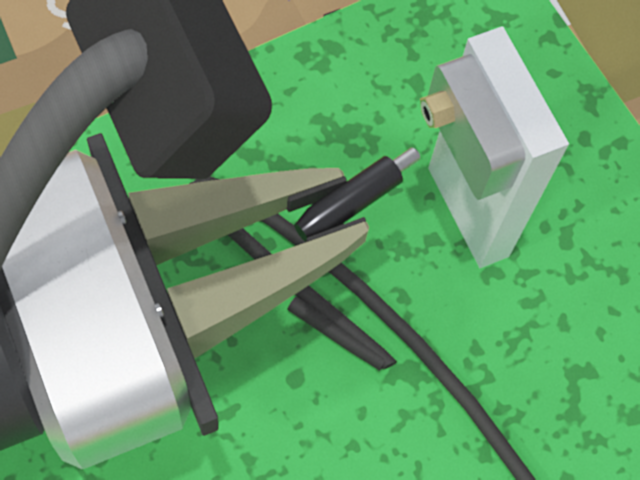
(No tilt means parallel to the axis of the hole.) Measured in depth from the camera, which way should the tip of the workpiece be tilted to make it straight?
Toward the camera
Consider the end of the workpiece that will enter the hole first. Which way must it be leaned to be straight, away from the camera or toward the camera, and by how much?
Toward the camera, 7°
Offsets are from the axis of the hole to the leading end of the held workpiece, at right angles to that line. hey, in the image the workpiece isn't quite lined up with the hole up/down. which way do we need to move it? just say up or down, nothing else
up
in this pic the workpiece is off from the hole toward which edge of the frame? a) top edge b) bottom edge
b
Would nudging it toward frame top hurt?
No
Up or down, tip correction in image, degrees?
Down 13°
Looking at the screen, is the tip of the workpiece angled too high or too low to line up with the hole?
Too high
